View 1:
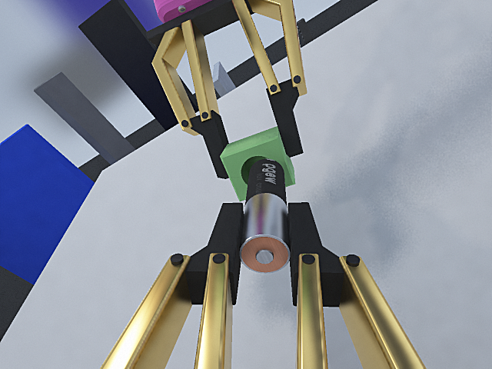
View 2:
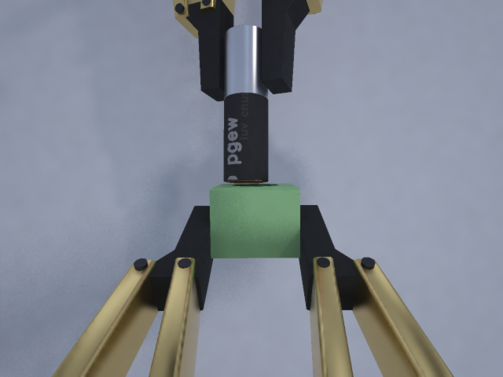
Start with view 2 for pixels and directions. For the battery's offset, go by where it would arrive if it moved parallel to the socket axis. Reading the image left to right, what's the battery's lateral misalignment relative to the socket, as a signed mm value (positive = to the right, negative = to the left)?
-4.4 mm
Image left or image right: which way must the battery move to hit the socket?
Image right
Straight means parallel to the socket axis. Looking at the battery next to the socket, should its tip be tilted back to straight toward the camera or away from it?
Its tip should be tilted back away from the camera.
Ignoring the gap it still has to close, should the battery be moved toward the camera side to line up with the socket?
Yes
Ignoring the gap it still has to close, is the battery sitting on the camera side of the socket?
No
